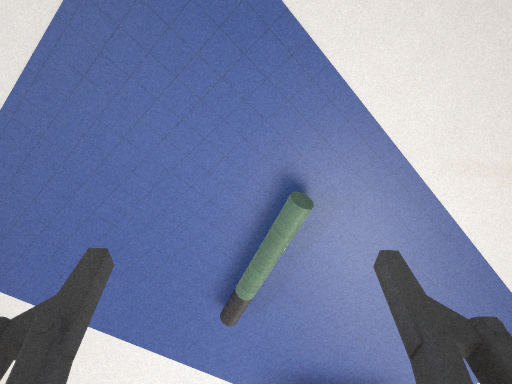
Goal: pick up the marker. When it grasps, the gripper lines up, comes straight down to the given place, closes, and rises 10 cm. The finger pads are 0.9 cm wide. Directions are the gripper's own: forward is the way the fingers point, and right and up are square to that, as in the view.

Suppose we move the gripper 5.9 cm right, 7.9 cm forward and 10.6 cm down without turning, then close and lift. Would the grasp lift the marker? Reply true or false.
false
